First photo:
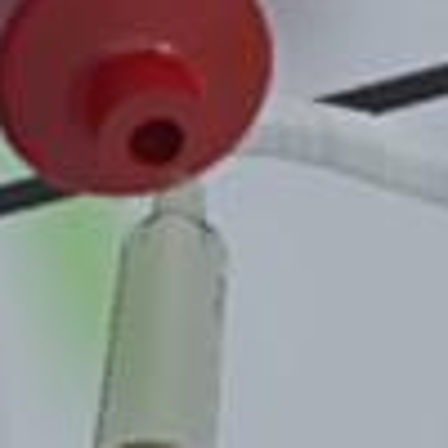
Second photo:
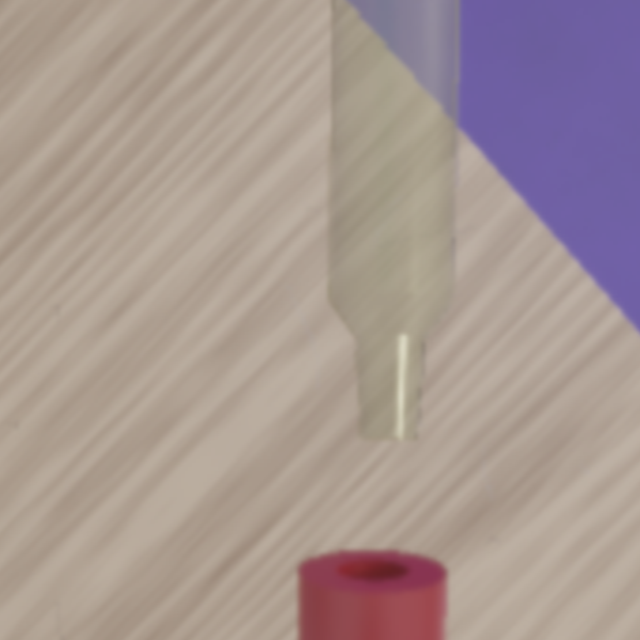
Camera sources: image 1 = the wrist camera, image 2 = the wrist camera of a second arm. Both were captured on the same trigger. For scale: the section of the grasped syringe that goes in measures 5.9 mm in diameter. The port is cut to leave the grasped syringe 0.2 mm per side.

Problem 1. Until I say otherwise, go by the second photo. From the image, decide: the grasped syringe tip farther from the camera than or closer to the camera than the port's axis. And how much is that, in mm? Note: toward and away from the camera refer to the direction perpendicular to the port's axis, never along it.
Closer, 0.5 mm
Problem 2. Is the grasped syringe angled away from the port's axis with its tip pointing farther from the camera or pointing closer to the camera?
Closer
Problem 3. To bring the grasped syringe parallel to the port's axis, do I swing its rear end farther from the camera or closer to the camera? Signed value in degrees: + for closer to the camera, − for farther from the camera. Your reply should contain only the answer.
15
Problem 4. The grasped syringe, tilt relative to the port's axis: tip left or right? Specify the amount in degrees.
0°
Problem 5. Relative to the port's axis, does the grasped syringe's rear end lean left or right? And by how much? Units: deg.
0°
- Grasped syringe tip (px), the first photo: [181, 191]
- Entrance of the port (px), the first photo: [156, 142]
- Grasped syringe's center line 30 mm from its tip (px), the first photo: [161, 382]
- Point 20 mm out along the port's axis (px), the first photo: [193, 248]
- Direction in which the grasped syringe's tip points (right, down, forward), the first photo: [0.09, -0.61, 0.79]
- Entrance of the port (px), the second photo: [372, 569]
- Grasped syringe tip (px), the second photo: [388, 439]
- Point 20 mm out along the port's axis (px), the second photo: [377, 334]
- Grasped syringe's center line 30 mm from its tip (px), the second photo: [394, 69]
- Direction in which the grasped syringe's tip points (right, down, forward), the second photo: [-0.01, 1.00, 0.06]
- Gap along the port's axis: 11.5 mm
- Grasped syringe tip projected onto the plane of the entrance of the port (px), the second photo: [386, 571]
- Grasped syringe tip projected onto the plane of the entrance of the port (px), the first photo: [160, 133]
